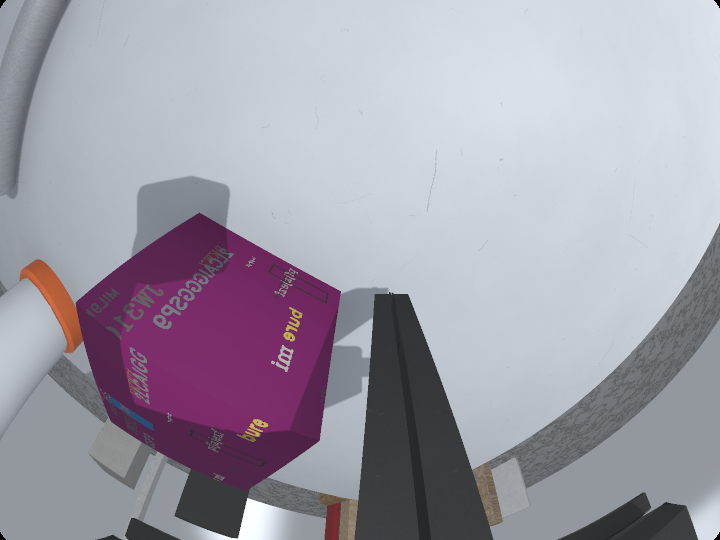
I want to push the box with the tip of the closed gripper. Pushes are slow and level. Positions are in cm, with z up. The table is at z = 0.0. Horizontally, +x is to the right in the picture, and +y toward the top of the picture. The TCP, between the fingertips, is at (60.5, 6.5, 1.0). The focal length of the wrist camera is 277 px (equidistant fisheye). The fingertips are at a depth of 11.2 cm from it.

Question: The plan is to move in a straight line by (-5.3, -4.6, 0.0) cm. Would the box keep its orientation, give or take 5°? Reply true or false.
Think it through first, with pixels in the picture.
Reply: The push goes from (390, 302) to (283, 371).
In the picture, it goes mostly left.
The center of mass is at (211, 365). Projected to the push's height, it's at (232, 328).
The push's line passes below the center of mass.
Pushing left, below the center of mass, turns it clockwise.
Answer: false

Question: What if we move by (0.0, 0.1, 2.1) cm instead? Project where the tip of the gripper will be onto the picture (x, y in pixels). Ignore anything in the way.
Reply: (394, 334)
